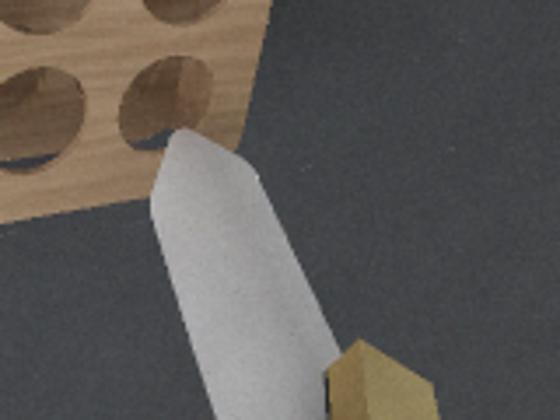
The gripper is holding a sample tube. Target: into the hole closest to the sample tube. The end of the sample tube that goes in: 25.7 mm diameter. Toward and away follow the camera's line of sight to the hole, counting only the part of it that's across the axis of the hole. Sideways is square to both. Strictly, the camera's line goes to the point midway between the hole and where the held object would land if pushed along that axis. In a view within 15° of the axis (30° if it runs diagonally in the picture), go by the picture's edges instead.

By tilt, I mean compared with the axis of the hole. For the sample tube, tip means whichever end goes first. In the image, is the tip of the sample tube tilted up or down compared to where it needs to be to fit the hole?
up

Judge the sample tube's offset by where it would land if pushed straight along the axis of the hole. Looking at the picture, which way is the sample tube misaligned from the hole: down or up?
Down

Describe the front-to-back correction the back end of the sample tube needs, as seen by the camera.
Leaning away from the camera

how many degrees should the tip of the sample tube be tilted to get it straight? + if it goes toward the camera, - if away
+8°

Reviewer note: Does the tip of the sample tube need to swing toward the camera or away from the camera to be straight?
The tip needs to swing 8° toward the camera.

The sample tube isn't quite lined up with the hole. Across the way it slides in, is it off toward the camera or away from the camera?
away
